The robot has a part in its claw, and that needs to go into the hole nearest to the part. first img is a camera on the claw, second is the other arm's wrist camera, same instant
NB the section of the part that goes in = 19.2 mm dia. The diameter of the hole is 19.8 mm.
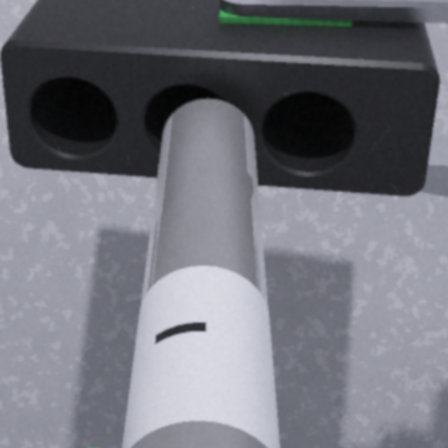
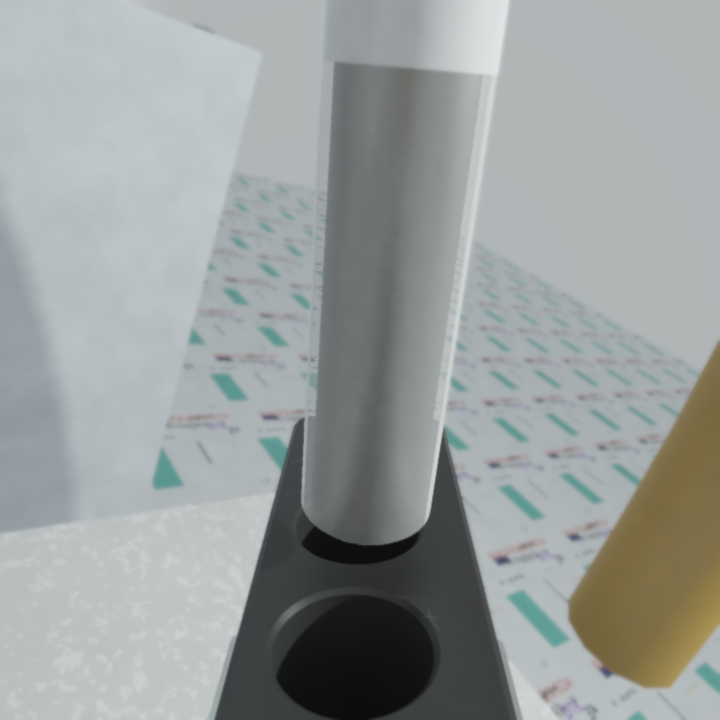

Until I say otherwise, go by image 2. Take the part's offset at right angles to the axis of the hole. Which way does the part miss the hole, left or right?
right
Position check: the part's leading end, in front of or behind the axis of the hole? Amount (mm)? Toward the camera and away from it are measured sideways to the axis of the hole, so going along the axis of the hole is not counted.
in front, 5 mm
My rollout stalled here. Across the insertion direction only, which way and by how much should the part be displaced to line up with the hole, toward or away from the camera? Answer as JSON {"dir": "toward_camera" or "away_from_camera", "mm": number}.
{"dir": "away_from_camera", "mm": 5}
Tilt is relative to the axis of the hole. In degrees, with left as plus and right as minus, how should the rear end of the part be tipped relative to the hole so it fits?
+4°
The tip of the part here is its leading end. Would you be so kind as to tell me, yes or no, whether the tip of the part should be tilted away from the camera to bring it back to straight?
No
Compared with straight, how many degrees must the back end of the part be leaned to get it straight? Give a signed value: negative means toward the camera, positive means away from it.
+6°
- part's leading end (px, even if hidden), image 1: (208, 138)
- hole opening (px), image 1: (188, 126)
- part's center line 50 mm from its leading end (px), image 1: (205, 281)
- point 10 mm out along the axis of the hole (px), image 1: (182, 150)
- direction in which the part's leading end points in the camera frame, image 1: [0.04, -0.38, 0.92]
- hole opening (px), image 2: (357, 522)
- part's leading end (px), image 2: (365, 505)
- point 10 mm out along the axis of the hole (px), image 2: (357, 467)
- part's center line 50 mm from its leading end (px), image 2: (399, 158)
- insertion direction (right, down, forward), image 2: [0.00, 0.94, 0.34]
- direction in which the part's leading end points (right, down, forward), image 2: [-0.08, 0.90, 0.42]
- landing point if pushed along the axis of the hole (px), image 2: (365, 541)
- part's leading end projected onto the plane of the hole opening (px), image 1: (211, 123)
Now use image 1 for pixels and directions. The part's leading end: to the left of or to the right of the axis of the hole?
right
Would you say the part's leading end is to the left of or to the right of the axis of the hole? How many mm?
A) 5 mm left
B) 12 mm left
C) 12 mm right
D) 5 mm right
D
